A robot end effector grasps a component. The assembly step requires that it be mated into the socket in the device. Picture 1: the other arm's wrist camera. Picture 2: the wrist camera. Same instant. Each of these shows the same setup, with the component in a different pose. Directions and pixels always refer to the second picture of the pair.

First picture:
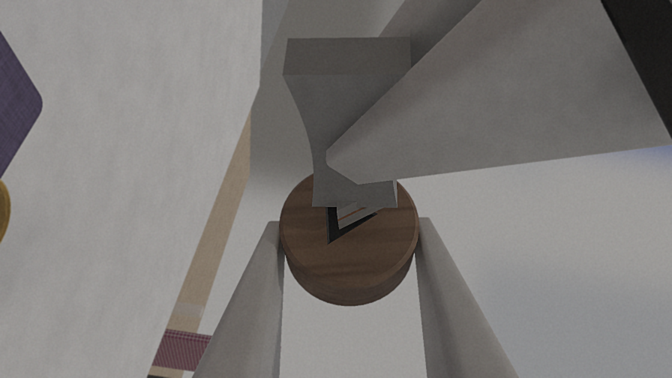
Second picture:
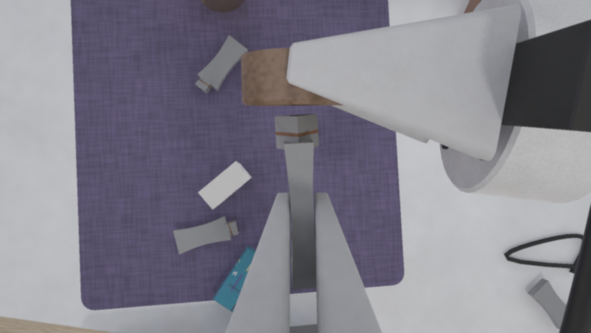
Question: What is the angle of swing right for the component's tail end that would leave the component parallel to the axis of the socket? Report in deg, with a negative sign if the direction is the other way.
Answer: -3

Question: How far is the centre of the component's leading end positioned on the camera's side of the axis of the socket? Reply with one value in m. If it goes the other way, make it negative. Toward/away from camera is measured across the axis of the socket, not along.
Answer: 0.004
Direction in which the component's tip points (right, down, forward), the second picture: [-0.05, -0.99, -0.15]

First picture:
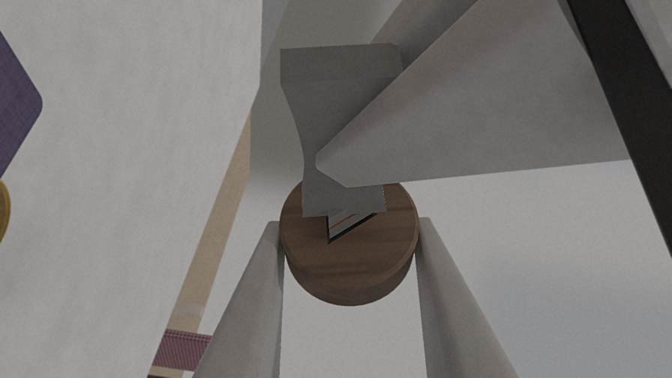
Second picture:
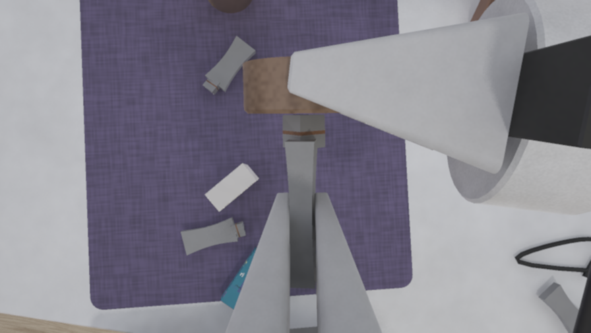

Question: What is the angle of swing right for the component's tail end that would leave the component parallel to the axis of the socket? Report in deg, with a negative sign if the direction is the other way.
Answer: 0

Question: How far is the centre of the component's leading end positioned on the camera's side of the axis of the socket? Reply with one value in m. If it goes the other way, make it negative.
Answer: 0.000
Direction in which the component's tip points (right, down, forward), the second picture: [-0.01, -0.99, -0.12]
